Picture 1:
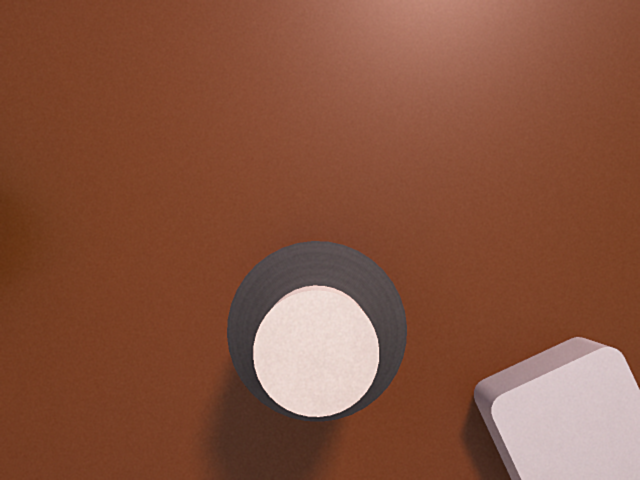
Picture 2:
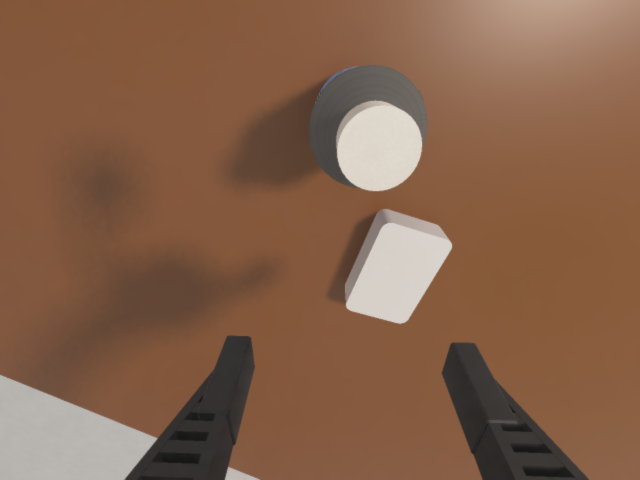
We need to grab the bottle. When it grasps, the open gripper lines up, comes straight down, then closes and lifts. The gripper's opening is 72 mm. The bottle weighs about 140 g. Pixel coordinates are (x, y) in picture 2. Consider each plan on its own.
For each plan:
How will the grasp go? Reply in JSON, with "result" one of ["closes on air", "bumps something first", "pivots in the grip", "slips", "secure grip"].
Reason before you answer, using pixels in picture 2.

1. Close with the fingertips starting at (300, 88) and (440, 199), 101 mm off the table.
Way in: clear.
The fingers overlap it by 19 mm from their tips.
Width at the pads: 28 mm
Once gripped, the pads press on it head-on.
Weight: about 140 g
Center of mass: (360, 121), 2 mm horizontally from the middle of where it's gripped
The pads can hold that.
Answer: {"result": "secure grip"}

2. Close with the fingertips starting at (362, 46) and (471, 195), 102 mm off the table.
Way in: clear.
The fingers overlap it by 18 mm from their tips.
They meet a corner or a slope.
That's too steep for friction to hold.
Answer: {"result": "slips"}
